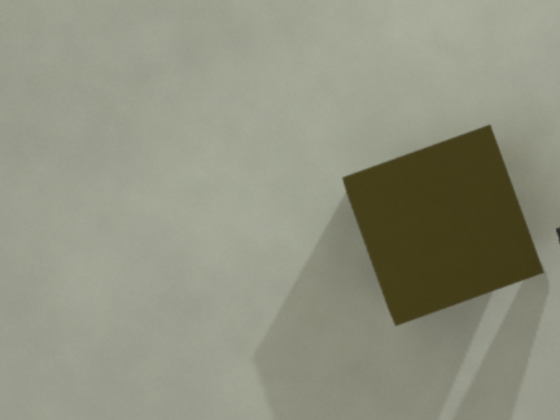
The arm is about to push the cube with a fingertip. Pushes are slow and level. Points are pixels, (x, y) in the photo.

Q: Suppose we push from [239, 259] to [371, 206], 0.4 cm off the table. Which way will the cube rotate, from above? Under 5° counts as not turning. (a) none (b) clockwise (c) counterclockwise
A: b
